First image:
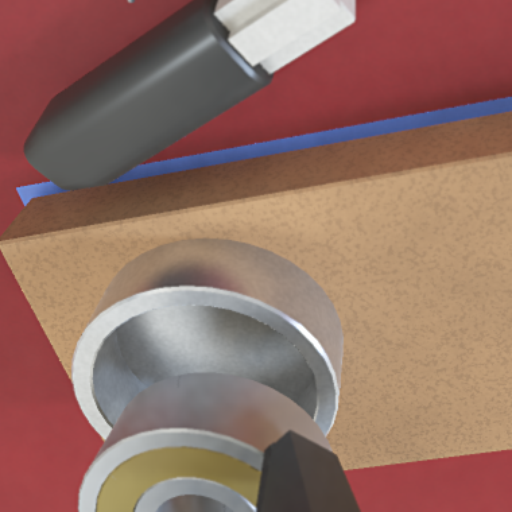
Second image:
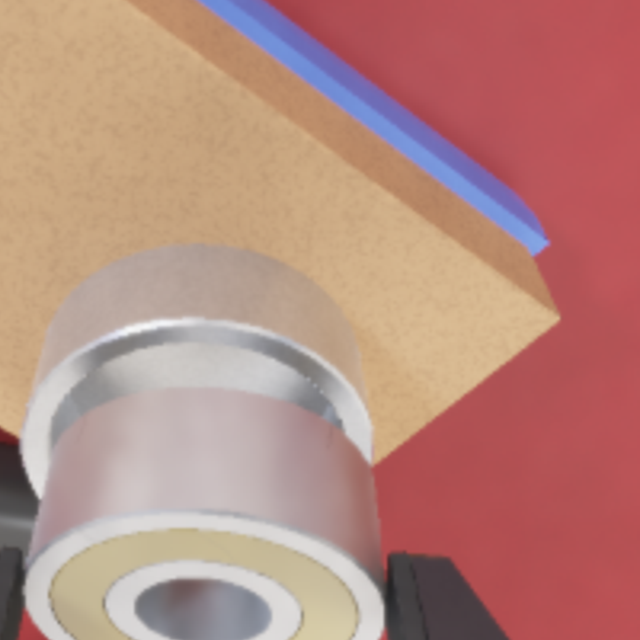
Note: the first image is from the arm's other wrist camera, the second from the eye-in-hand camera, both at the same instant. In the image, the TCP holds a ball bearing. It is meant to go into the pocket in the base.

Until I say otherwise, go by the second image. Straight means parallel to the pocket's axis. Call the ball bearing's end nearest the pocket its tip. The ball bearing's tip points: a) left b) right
b
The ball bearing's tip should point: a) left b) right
a
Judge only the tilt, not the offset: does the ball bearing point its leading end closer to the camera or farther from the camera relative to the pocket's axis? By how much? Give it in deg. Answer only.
Closer, 8°
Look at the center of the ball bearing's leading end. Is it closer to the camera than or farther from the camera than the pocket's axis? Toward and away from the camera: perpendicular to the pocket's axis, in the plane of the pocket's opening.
Closer
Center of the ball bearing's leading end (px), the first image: (223, 467)
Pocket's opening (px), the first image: (204, 394)
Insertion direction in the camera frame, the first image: [0.03, -0.44, 0.90]
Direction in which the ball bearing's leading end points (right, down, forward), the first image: [0.10, -0.34, 0.94]
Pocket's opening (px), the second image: (197, 457)
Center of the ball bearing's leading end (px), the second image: (210, 487)
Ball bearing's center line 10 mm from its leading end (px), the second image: (203, 601)
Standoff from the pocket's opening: 8 mm
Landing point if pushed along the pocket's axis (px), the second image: (212, 415)
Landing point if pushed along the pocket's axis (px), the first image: (234, 420)
